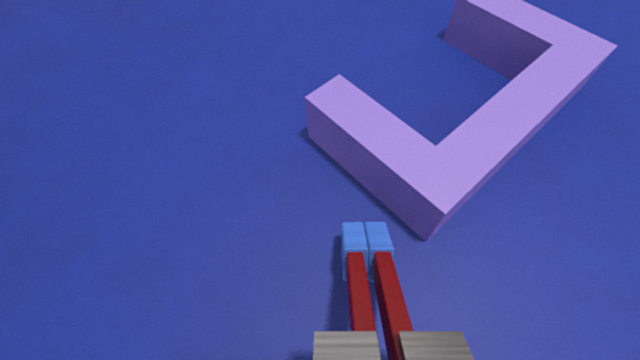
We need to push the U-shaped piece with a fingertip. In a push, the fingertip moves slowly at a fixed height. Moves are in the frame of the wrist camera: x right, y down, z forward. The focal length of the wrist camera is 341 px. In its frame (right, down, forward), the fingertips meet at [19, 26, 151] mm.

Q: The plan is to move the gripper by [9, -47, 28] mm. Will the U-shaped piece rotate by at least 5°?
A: Yes.

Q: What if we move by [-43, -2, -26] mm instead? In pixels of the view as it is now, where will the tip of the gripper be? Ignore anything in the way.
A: [256, 243]

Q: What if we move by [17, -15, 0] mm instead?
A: [402, 203]

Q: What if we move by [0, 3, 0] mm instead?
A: [363, 245]

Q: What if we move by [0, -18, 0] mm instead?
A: [363, 196]

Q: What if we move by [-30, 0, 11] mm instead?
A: [296, 233]
